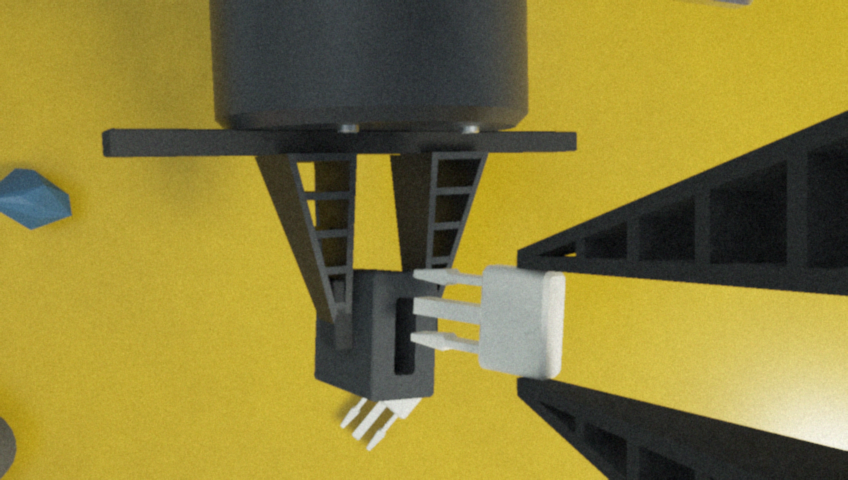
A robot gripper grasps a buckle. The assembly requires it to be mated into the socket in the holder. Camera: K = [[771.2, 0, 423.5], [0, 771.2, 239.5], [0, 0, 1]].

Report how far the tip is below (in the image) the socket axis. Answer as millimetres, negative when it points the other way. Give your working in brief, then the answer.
Tip at x=419, y=304, socket at x=405, y=336
Gap along the axis ≈ 12.1 mm
Pushed straight in, it lands at x=394, y=301
Its miss has a component of 32.7 px up in the image
Scale that way ≈ 3.97 px/mm
Offset = 32.7 / 3.97 = 8.2 mm
Answer: -8.2
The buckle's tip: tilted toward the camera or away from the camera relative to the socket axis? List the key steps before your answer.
If it were straight, the buckle would be seen about 31° from end-on
It's seen about 51° from end-on
Its tail end leans 51 - 31 = 20° away from the camera, so its tip points toward the camera
Answer: Toward
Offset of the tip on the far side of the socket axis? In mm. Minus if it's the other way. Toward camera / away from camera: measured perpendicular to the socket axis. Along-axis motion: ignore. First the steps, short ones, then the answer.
Tip at x=419, y=304, socket at x=405, y=336
Gap along the axis ≈ 12.1 mm
Pushed straight in, it lands at x=394, y=301
Its miss has a component of 16.5 px toward the camera
Scale that way ≈ 3.42 px/mm
Offset = 16.5 / 3.42 = 4.8 mm
Answer: -4.8
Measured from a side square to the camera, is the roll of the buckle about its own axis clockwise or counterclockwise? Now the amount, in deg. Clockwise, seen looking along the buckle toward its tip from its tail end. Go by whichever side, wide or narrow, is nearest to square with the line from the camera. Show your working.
Across its tip, its midline runs from x=418, y=339 to x=421, y=269
Square to the camera, that would run from x=414, y=339 to x=425, y=269
So it's rolled about 10° counterclockwise
Answer: Counterclockwise, 10°
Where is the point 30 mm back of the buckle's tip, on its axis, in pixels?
x=526, y=321
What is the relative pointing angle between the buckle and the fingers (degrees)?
27°
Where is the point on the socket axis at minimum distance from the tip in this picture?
x=430, y=341
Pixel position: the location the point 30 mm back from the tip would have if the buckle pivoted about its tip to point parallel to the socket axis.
x=494, y=315
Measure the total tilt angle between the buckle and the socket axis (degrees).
19°
